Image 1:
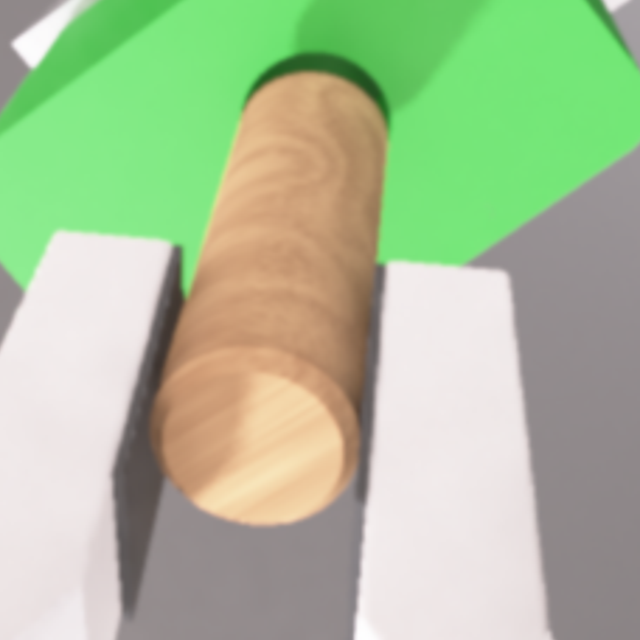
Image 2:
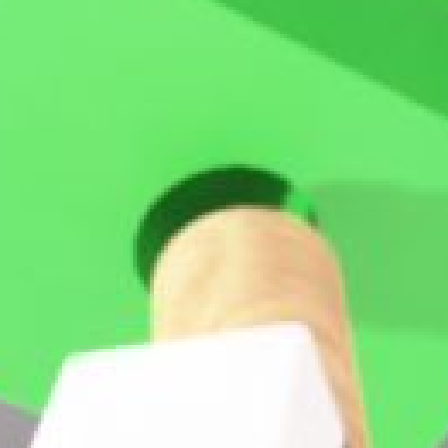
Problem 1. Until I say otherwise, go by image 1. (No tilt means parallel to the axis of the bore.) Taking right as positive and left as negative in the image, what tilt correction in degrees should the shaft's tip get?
-2°
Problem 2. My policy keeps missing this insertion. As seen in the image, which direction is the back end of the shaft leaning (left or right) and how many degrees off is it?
Left, 2 degrees
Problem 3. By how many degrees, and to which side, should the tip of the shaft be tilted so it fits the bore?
2° to the left
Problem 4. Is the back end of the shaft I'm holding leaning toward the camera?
No.
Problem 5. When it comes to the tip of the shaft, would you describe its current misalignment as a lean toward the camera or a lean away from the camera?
Toward
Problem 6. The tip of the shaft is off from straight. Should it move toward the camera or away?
away
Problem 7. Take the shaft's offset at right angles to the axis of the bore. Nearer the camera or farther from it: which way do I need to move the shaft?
Farther from it.
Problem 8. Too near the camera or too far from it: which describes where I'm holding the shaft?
Too near the camera.
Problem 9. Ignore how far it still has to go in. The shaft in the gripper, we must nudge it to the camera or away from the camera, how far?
Away from the camera, 0.9 mm.
